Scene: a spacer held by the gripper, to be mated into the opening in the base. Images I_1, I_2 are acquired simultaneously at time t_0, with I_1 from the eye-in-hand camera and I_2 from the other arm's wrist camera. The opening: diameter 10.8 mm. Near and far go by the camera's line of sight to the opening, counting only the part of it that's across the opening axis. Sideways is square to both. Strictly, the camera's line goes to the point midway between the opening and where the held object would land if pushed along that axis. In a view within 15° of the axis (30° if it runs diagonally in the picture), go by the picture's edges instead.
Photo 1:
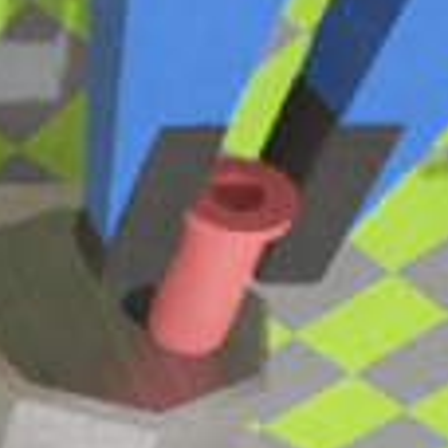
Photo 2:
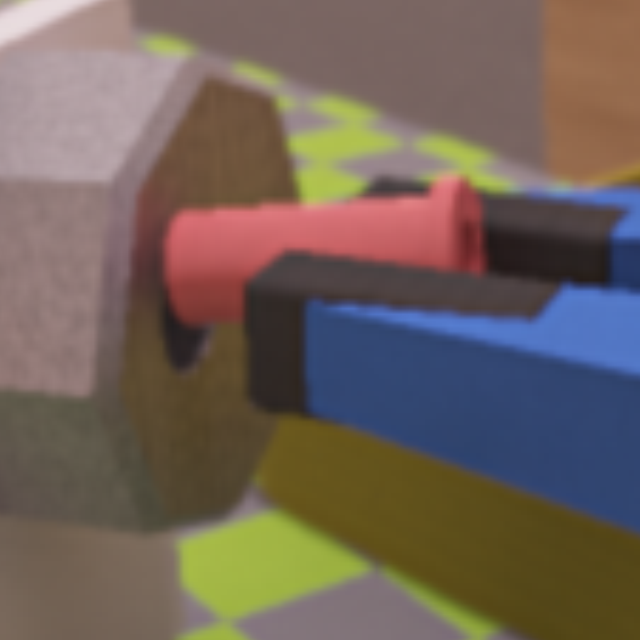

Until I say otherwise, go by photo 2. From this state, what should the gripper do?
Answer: Swing the spacer's rear end 7 degrees toward the bottom of the picture and 3 degrees toward the viewer, pivoting on its tip. Shift the spacer 3.8 mm toward the bottom of the picture and 3.1 mm away from the viewer. Then guide it straight in.
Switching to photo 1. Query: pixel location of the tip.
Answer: (185, 325)
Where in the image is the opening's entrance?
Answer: (162, 306)
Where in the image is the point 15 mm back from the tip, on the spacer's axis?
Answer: (214, 251)
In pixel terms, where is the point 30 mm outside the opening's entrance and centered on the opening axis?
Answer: (236, 131)
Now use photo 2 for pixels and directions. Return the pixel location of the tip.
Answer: (187, 269)
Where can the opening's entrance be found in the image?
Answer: (190, 312)
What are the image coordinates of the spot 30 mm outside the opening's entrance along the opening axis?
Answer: (511, 343)
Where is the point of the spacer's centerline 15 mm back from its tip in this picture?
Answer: (350, 260)
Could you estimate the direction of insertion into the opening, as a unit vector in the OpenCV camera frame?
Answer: [-0.92, -0.12, 0.37]
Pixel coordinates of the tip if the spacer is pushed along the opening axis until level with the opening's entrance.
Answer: (179, 268)
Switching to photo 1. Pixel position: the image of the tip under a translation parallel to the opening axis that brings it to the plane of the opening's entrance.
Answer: (184, 329)
